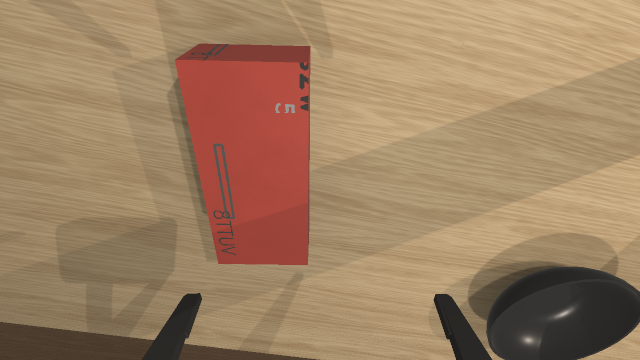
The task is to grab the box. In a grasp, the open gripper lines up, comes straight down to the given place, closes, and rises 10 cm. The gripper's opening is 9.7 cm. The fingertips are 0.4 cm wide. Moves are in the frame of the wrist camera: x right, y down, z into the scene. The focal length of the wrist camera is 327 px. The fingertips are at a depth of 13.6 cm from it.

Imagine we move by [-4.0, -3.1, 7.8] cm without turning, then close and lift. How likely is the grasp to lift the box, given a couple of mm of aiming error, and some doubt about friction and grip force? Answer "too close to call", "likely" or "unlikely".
too close to call

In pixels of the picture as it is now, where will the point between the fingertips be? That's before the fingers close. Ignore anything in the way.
[257, 205]

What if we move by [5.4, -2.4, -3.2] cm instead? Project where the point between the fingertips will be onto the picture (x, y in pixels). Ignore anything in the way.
[486, 256]

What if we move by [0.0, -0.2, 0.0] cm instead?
[318, 292]

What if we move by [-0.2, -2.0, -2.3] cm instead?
[311, 261]

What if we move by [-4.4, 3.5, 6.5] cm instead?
[246, 315]

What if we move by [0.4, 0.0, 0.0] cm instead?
[327, 297]

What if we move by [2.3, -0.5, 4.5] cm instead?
[360, 257]

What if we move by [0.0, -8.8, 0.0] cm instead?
[318, 85]

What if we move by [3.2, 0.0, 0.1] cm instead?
[393, 295]
